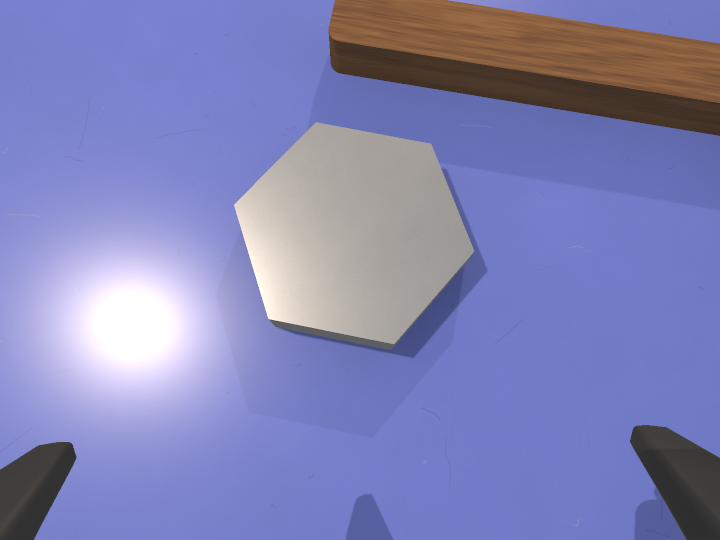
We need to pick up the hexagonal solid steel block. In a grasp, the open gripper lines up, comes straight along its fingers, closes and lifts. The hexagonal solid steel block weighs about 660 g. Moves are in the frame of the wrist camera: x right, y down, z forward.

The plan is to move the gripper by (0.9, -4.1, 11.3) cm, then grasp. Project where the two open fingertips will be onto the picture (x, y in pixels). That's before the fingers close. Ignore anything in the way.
(258, 235) and (508, 229)

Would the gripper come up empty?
Yes.

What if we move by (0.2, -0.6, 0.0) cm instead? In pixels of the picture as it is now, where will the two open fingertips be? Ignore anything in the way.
(86, 410) and (642, 395)

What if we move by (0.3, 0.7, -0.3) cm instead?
(81, 501) and (658, 483)
